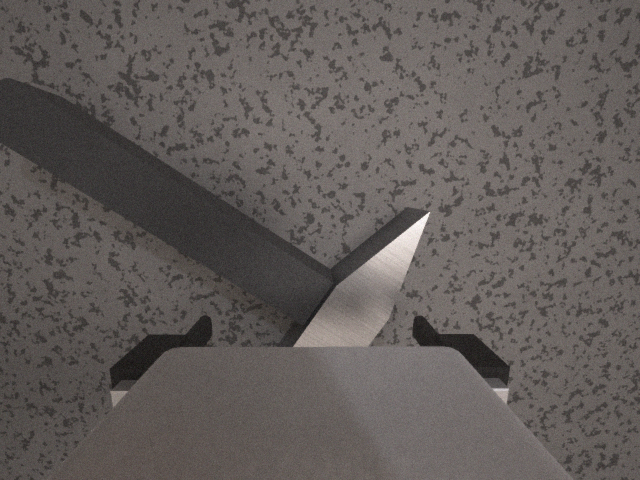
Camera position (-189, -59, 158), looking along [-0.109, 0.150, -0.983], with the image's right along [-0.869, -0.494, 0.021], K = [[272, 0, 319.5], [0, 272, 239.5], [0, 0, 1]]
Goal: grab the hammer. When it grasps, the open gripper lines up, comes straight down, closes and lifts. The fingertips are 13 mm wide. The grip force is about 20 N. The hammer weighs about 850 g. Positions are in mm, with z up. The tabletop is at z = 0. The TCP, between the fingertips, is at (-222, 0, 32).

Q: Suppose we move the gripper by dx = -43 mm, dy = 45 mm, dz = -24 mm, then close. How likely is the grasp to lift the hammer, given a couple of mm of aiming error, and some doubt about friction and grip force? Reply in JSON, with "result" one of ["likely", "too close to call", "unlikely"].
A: {"result": "unlikely"}

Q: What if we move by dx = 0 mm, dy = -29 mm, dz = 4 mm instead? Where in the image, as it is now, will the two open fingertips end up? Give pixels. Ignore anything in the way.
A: (236, 280) and (449, 280)

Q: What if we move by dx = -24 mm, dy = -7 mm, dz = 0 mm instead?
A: (262, 336) and (459, 336)

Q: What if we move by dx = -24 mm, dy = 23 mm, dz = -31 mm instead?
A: (249, 348) and (407, 348)

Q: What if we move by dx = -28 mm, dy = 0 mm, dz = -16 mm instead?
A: (267, 334) and (442, 333)

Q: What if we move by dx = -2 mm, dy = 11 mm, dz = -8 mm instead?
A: (212, 337) and (399, 336)

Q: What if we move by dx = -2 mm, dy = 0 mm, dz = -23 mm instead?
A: (230, 308) and (402, 308)
